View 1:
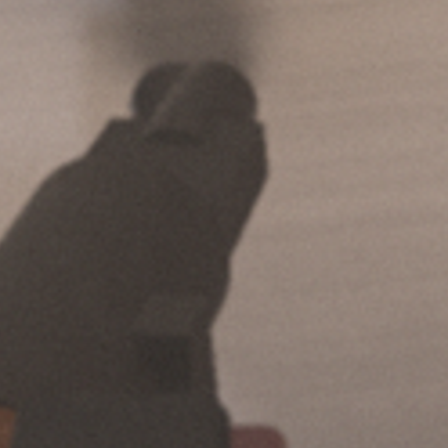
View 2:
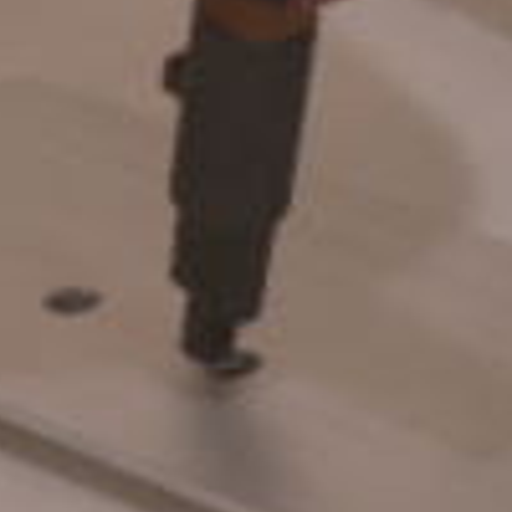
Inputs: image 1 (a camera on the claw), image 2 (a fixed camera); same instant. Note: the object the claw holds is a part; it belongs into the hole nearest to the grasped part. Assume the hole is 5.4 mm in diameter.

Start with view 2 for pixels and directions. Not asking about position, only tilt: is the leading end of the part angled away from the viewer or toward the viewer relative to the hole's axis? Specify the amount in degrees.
Away, 12°

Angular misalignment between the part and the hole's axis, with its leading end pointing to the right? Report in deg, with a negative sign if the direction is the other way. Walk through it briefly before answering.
Leading end at (207, 347)
30 mm back along its center line: (247, 76)
If it were straight, that would be at (186, 41)
The difference has a component of 58.3 px to the right
At about 11.31 px/mm, that's 58.3 / 11.31 = 5.2 mm
Its back end leans asin(5.2 / 30) = 10° that way, so its leading end points to the left
Answer: -10

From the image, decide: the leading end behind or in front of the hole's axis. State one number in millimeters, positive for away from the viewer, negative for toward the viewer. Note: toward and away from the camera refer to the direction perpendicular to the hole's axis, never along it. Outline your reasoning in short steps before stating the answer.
View 2: leading end at (207, 347), hole at (231, 364)
View 1: leading end at (217, 99), hole at (177, 106)
Let g be the gap along the axis, d the offset away from view 2's camera, and s the offset to the right in view 2
s ≈ -2.2 mm
In view 2 it looks 1.6 mm out along the axis: 0.9 g + 0.44 d = 1.6
In view 1 it looks 2.3 mm across the axis (right is positive): 0.85 d - 0.53 s = 2.3
Solving: g = 1.1 mm, d = 1.3 mm
Answer: 1.3
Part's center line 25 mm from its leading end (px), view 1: (73, 341)
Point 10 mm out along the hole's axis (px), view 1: (173, 189)
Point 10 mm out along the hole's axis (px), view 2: (225, 264)
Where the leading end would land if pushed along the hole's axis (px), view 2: (208, 359)
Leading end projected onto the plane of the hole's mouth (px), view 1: (217, 90)
